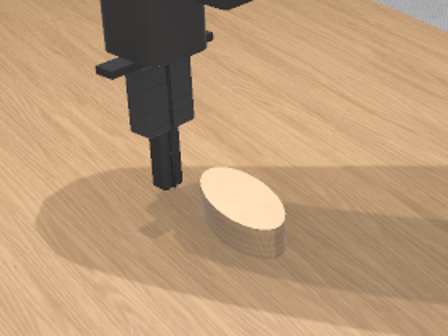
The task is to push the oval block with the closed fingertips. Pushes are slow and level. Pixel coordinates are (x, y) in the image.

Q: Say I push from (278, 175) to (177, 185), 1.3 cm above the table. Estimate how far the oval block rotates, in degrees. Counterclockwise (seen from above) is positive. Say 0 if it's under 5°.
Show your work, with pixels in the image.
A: In the image, it goes mostly left.
The center of mass is at (242, 211).
The push's line passes above the center of mass.
Pushing left, above the center of mass, turns it counterclockwise.
Answer: 31
